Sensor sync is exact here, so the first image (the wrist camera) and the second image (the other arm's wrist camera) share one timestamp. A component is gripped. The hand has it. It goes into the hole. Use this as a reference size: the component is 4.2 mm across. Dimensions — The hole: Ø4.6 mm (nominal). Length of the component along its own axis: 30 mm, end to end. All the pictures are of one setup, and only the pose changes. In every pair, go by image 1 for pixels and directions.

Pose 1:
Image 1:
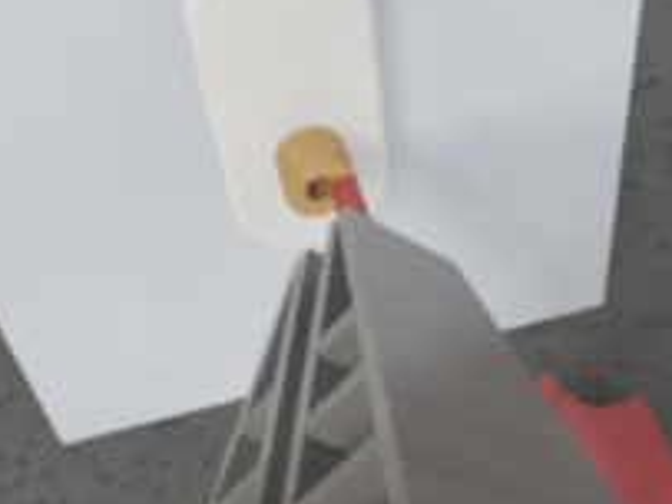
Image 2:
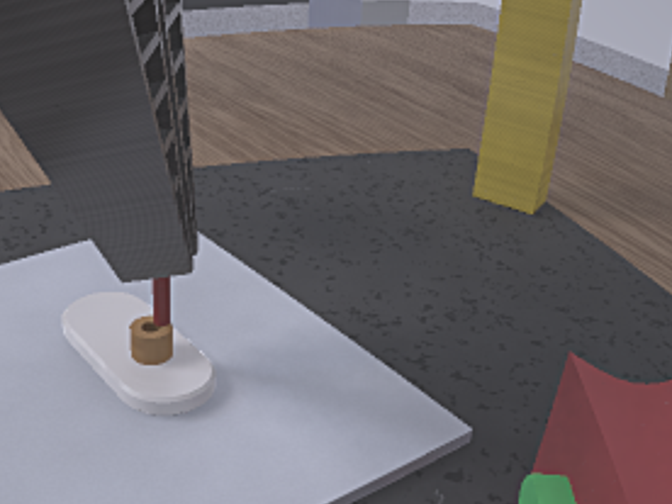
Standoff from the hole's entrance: 0 mm

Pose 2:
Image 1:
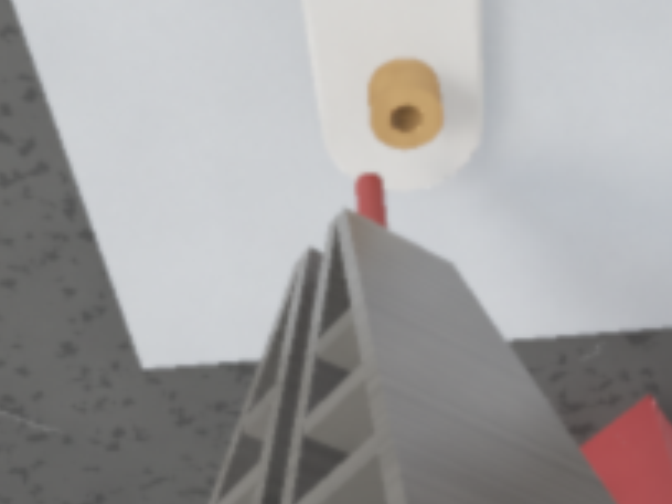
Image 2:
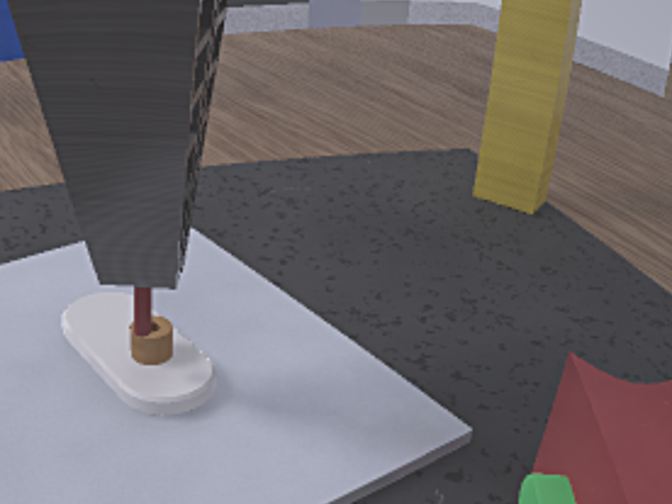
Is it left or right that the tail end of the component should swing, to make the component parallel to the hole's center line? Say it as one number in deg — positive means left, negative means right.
1
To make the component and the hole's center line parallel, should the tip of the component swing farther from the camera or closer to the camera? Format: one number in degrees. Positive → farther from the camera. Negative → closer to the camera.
3
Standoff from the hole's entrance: 4 mm

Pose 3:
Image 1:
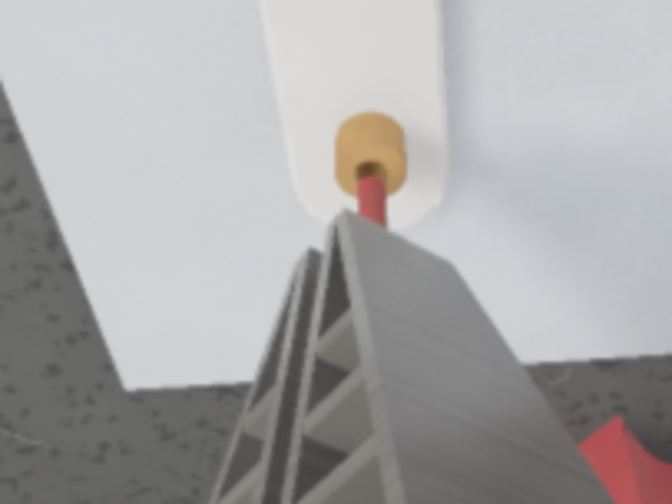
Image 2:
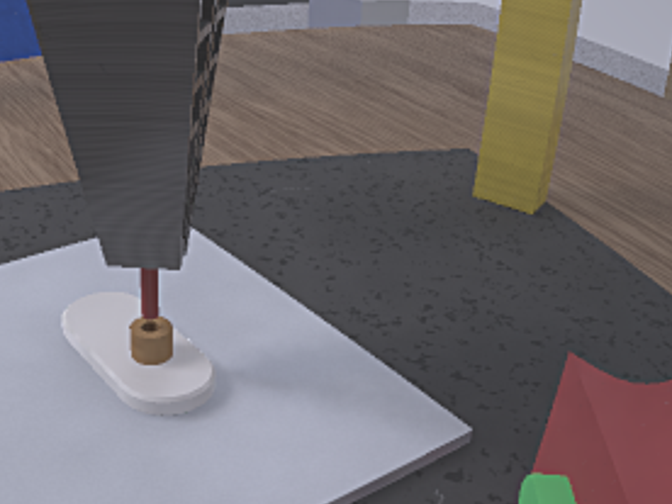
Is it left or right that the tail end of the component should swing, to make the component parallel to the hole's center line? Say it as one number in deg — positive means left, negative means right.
1
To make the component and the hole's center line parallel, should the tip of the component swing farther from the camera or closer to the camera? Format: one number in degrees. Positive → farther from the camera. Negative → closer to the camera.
-2
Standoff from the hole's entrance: 3 mm
